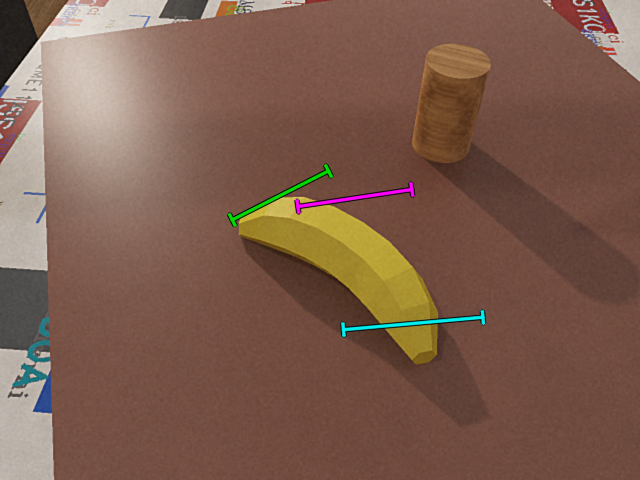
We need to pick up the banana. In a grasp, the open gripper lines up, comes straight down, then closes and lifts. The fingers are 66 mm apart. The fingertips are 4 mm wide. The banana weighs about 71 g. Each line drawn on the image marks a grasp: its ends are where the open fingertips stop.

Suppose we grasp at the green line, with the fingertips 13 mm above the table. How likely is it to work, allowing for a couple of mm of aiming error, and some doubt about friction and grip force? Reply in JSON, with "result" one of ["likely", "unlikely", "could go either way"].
{"result": "unlikely"}
